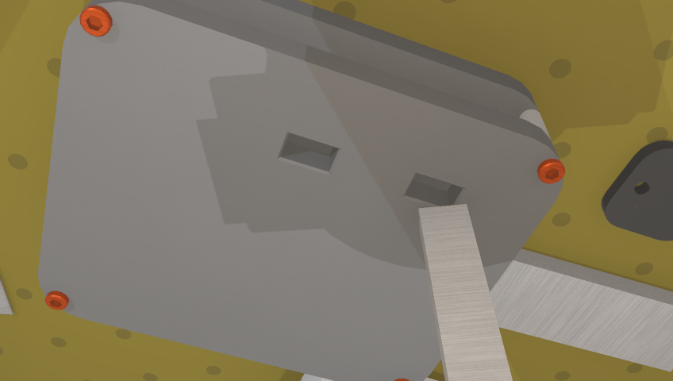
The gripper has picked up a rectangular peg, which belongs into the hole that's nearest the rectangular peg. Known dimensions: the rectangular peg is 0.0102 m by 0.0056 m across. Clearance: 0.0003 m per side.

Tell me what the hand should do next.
Swing the rectangular peg's back end 2.0° left and 3.4° closer to the camera, pivoting on its tip. Twist it 25.8° clockwise, as seen from its back end. Shift the rectangular peg 1.0 mm left and 3.7 mm closer to the camera. Then guide it straight in.

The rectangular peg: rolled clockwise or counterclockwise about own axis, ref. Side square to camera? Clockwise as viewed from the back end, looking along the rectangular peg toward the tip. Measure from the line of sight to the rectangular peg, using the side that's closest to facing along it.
Clockwise
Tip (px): [442, 215]
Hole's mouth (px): [434, 193]
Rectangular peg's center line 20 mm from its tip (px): [457, 285]
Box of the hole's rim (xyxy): [405, 174, 463, 210]
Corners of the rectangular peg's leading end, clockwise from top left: [418, 208], [466, 203], [466, 223], [419, 227]
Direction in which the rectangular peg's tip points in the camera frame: [-0.02, -0.64, 0.77]
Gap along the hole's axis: 3.5 mm
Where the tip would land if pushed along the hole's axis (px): [440, 205]
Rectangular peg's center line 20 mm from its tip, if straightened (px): [453, 282]
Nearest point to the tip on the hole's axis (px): [435, 203]
